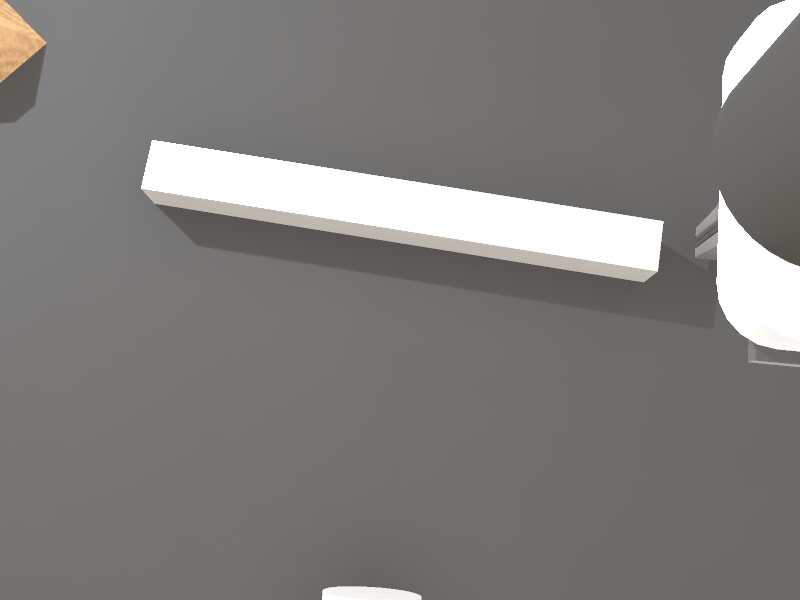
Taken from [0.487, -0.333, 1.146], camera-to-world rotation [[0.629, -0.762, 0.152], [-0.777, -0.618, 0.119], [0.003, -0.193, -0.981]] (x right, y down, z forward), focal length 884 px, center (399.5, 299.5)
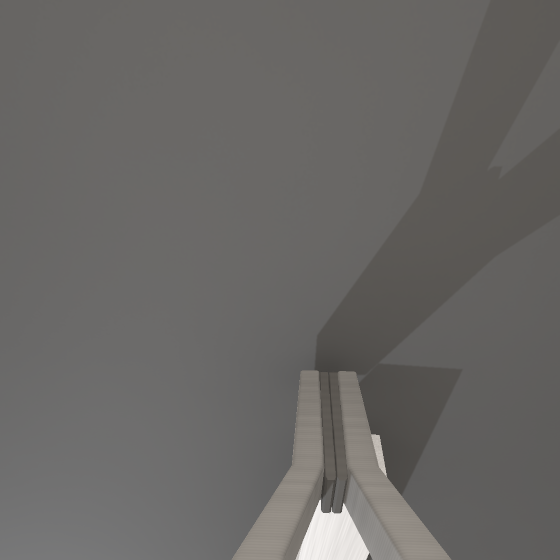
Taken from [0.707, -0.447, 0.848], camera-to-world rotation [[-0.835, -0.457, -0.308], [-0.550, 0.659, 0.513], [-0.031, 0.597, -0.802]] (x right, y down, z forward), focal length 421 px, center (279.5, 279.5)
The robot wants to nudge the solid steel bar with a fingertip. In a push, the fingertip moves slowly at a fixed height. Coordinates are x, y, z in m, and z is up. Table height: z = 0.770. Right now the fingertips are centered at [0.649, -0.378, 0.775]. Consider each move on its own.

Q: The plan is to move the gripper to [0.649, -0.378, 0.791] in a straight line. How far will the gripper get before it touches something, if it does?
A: All the way

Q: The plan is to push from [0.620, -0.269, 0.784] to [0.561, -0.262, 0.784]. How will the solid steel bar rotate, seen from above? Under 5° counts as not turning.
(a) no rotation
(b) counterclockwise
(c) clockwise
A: a

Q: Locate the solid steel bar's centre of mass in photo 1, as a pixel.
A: [401, 212]

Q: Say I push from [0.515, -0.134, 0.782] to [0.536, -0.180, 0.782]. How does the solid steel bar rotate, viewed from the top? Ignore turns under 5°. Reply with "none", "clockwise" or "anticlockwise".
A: none

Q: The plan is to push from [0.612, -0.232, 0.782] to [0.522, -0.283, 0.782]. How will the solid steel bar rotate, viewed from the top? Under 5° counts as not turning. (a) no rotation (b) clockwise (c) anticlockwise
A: c

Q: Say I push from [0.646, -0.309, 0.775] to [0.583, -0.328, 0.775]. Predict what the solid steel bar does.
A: It slides, and turns clockwise by about 20° (seen from above).

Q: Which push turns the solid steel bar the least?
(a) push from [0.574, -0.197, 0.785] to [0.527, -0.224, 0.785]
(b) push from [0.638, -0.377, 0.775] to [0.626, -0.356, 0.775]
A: (b)

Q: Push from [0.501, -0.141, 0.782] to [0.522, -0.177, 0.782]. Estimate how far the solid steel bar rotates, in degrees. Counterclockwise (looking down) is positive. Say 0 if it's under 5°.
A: 0
